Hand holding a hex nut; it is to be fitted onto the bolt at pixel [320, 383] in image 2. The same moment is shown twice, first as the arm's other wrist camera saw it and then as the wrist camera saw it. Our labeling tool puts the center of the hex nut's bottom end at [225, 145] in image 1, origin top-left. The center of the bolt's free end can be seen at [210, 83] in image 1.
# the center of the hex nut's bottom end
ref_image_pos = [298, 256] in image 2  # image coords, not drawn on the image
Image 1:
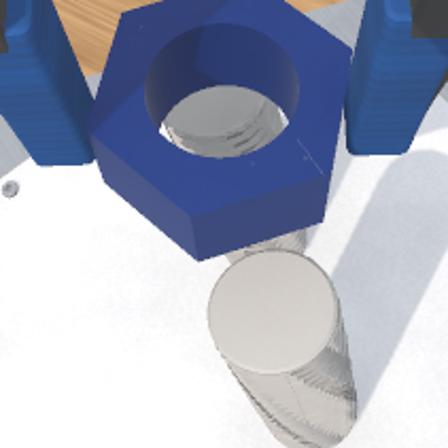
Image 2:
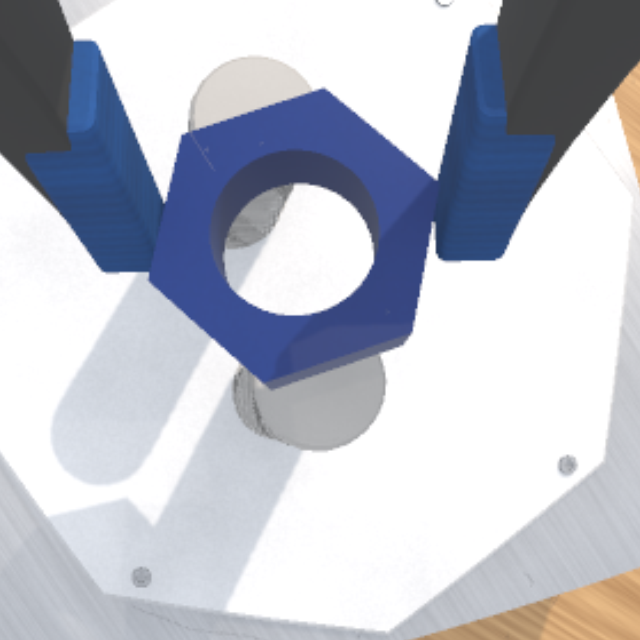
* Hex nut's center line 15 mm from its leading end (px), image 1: [221, 95]
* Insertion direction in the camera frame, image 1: [0.16, 0.44, 0.88]
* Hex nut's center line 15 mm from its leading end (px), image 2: [294, 234]
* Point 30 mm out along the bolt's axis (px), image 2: [354, 376]
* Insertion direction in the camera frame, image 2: [-0.13, 0.12, 0.98]
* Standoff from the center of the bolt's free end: 9 mm
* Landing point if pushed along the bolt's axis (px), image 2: [291, 265]
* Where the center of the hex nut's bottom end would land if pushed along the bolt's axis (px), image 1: [235, 173]

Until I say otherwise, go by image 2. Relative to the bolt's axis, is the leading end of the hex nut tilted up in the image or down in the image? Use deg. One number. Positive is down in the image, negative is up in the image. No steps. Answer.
2

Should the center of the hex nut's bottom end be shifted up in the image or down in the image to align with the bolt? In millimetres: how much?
Down, 17 mm

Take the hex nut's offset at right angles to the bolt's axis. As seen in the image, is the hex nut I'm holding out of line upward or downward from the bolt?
upward

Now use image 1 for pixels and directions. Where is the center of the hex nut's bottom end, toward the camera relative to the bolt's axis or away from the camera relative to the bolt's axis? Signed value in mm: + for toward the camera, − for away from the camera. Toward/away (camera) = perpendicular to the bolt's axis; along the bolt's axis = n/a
17

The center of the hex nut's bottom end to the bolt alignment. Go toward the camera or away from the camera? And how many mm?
Away, 17 mm

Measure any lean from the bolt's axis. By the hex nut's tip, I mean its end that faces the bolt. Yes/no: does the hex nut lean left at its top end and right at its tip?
no

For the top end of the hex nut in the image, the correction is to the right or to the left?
left
